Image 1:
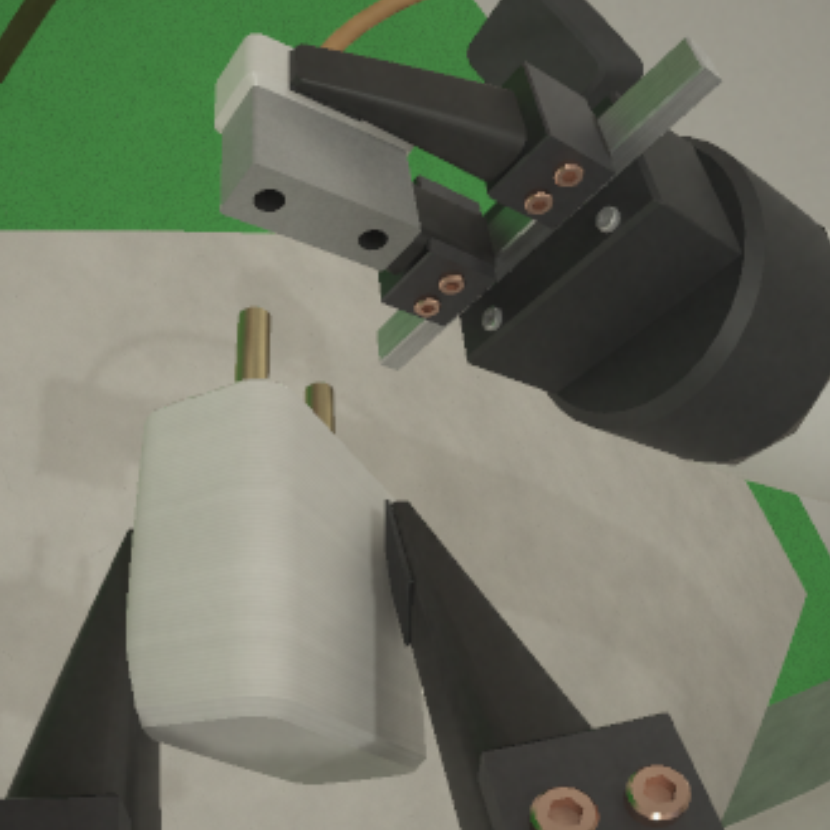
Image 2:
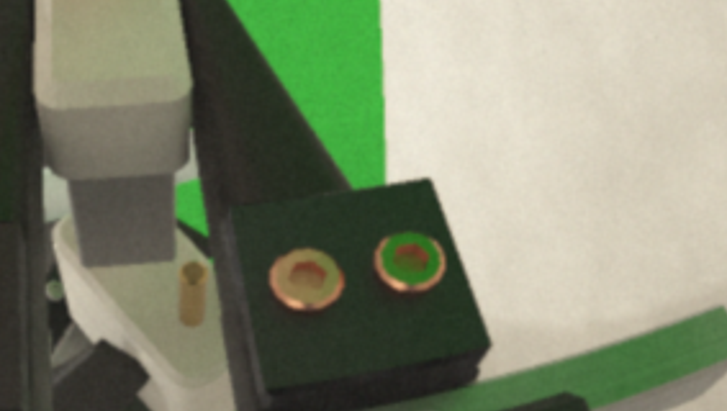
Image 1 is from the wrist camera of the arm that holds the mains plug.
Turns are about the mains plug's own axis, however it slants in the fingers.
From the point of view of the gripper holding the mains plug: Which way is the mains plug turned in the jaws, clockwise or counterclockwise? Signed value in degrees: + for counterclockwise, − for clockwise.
27
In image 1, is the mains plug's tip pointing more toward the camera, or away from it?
Away
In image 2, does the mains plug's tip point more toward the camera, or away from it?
Toward
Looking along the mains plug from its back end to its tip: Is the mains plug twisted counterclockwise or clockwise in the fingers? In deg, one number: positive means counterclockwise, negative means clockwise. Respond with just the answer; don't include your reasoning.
27
